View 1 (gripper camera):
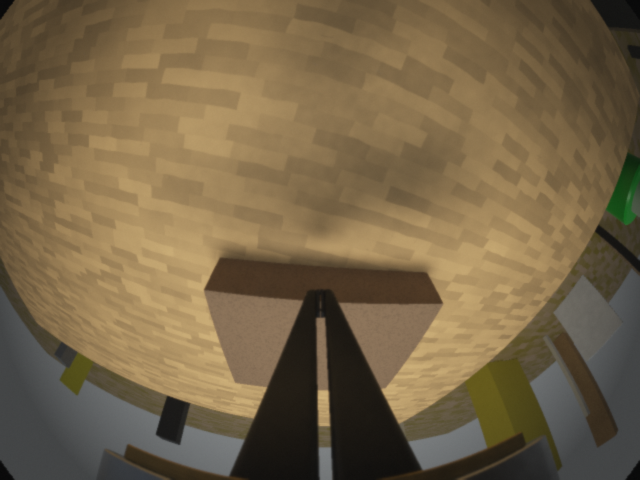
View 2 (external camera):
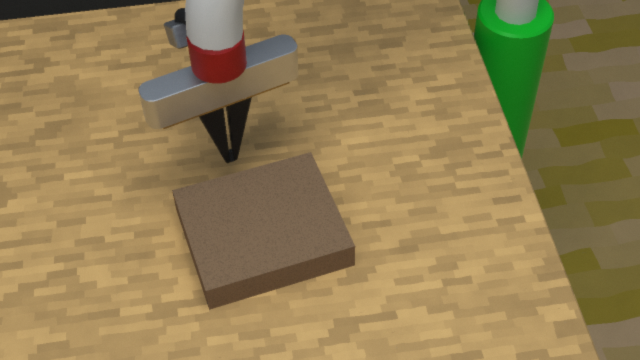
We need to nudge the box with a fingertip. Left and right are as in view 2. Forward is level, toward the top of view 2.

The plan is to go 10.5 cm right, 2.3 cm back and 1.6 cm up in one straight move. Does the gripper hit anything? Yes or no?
No
